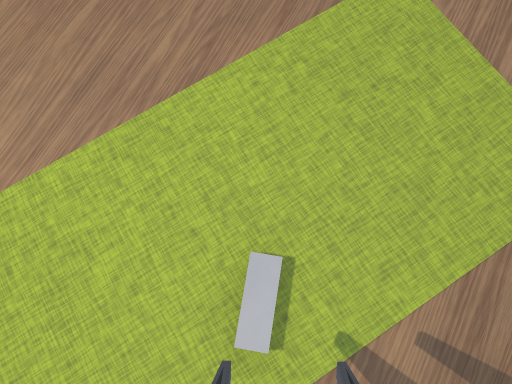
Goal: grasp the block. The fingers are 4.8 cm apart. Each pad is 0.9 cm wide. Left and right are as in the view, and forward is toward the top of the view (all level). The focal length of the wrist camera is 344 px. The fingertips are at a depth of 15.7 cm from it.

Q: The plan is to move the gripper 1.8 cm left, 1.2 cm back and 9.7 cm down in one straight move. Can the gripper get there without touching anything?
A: No.
